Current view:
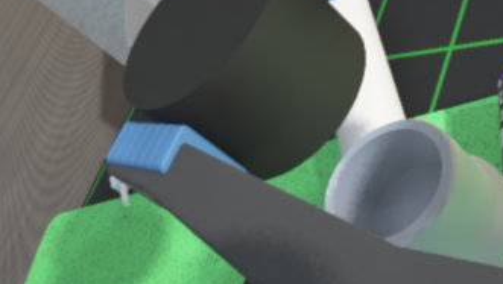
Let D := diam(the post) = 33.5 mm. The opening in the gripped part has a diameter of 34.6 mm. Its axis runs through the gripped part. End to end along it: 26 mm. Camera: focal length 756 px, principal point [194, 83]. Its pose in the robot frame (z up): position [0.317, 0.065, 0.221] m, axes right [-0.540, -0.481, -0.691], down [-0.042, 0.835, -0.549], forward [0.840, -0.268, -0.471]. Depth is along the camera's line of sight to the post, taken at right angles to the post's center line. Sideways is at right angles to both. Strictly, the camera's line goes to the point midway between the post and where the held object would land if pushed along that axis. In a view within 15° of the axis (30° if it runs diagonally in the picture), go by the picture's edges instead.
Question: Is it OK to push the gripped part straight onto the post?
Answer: Yes. It's lined up and straight, so push it straight on.

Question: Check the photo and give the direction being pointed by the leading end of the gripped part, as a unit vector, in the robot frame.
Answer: [0.00, 0.00, -1.00]

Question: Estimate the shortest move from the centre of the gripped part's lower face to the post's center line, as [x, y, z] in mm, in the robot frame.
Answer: [0.3, -0.1, 0.0]

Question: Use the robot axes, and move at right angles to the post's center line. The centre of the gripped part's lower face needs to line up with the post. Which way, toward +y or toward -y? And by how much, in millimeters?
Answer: -y, 0.1 mm
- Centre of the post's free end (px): [384, 182]
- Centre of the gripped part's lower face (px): [285, 97]
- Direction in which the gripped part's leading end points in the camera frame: [0.69, 0.55, 0.47]
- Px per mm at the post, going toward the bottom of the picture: 4.6
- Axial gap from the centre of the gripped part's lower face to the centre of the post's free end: 34.2 mm
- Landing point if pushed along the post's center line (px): [385, 183]
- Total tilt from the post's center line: 0 degrees
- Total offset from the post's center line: 0.3 mm
